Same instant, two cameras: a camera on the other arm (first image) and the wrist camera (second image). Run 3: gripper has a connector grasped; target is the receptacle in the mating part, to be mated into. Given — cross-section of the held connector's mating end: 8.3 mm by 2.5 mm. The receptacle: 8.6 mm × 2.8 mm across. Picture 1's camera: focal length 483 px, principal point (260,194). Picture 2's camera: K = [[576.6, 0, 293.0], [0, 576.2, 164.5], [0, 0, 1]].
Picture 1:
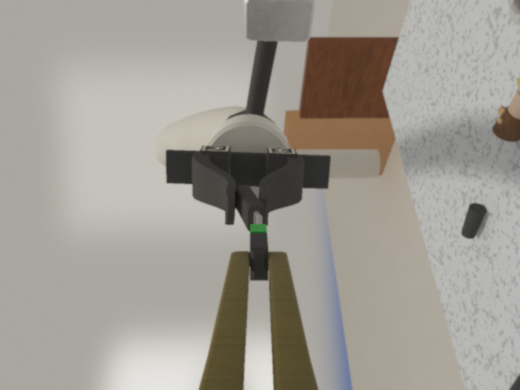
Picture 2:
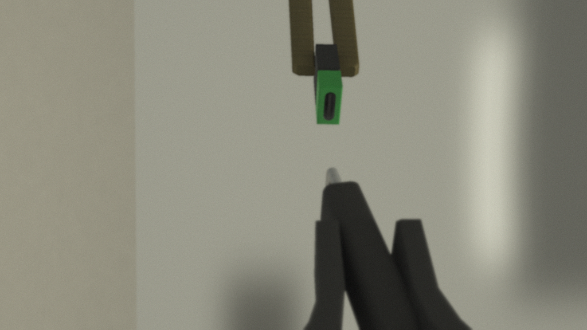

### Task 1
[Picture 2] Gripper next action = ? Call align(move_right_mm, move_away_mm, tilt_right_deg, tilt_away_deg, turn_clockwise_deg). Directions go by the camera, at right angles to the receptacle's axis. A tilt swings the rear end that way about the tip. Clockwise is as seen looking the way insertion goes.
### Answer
align(1.5, -3.3, -11, -1, 0)

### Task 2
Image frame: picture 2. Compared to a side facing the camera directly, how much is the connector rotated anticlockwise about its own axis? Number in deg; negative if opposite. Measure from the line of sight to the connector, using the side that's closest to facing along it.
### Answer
-20

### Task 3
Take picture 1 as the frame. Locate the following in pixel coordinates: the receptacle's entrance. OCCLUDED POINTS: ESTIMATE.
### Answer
(258,238)

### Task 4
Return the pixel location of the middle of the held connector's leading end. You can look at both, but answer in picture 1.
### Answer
(259,224)

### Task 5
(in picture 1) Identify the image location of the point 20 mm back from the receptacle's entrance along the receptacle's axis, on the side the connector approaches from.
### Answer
(257,221)

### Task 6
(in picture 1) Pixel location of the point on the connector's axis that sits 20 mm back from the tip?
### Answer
(250,209)

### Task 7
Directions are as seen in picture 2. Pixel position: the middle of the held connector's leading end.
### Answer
(330,181)

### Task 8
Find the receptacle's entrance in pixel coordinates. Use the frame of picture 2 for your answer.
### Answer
(329,106)

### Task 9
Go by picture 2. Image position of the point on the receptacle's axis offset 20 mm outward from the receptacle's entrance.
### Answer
(334,155)

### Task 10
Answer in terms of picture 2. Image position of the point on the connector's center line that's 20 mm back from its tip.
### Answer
(356,245)

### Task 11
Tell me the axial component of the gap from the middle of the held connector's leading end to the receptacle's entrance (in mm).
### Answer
25.0

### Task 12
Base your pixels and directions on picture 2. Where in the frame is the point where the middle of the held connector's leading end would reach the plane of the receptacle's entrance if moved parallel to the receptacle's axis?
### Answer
(324,117)

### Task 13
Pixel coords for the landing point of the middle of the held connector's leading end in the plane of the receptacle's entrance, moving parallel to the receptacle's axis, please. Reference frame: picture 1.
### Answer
(260,247)

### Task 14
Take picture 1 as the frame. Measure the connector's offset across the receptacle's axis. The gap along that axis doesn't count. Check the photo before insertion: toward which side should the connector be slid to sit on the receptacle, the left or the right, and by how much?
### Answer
The left, 0.9 mm

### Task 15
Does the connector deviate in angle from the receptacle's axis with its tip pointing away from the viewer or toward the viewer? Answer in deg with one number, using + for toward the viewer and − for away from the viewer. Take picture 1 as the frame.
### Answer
-1
